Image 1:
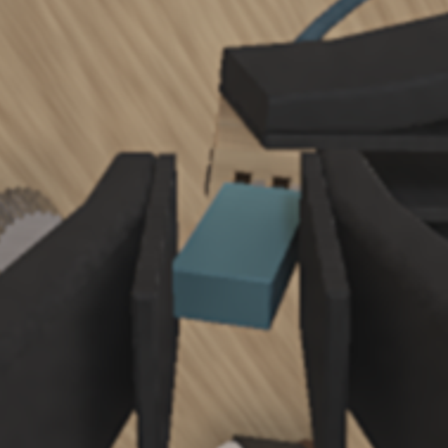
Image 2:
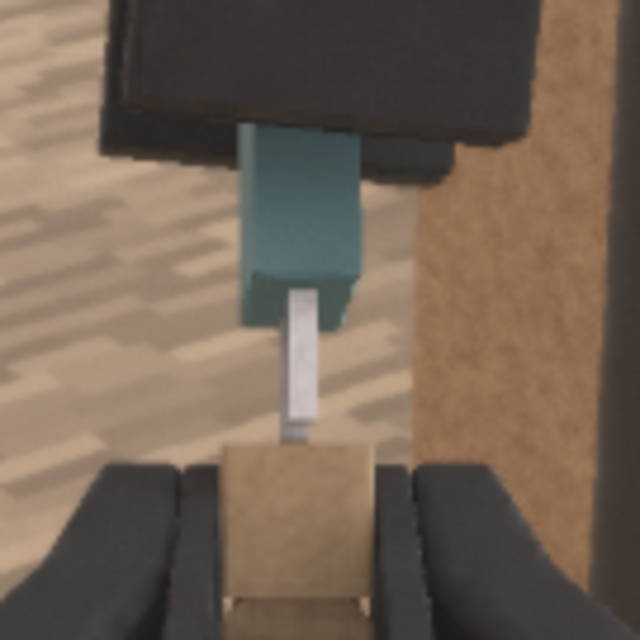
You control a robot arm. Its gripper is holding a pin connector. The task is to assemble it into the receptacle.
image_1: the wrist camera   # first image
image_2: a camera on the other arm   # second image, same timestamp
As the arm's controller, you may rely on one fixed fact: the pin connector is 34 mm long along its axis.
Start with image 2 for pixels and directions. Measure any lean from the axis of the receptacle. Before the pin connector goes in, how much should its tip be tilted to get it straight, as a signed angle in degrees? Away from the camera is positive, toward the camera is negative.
+11°
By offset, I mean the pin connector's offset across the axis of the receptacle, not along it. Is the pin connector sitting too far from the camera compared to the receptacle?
No
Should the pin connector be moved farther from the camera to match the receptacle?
Yes
